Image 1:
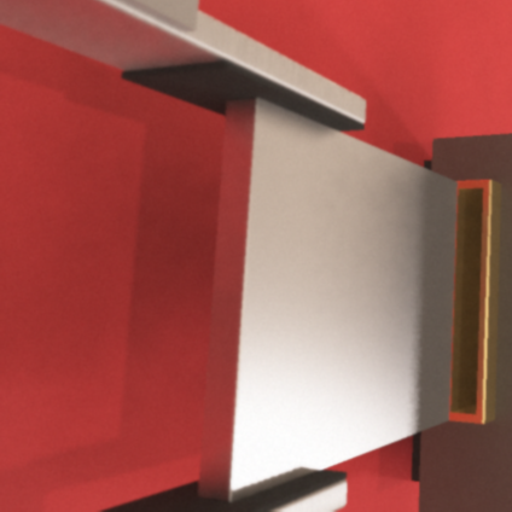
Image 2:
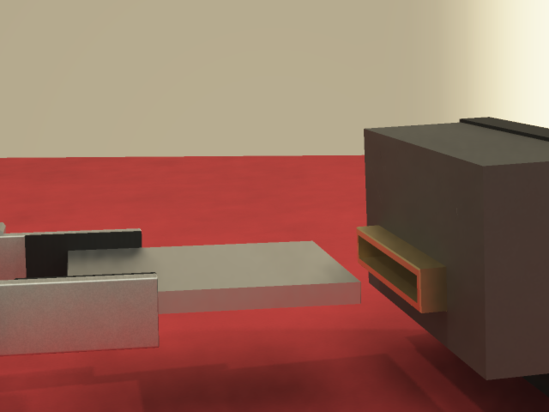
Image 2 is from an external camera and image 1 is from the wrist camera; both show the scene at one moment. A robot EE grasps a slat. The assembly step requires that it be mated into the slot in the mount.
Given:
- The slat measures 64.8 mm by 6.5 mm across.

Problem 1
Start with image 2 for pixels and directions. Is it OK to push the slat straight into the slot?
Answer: No. Swing the slat's tail end 2.4 deg down in the image, pivoting on its leading end. Then push it straight in.
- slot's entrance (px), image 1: [467, 298]
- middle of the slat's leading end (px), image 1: [442, 298]
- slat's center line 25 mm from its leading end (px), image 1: [400, 297]
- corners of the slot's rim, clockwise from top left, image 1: [458, 188], [483, 187], [476, 414], [450, 412]
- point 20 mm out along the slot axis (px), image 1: [436, 298]
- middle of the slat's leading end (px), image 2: [335, 269]
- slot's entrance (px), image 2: [385, 266]
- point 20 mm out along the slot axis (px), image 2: [324, 271]
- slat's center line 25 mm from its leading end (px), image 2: [258, 272]
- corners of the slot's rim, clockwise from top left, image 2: [358, 234], [416, 275], [417, 303], [358, 258]
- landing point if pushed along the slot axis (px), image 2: [385, 265]
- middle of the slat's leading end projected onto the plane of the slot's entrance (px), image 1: [468, 299]
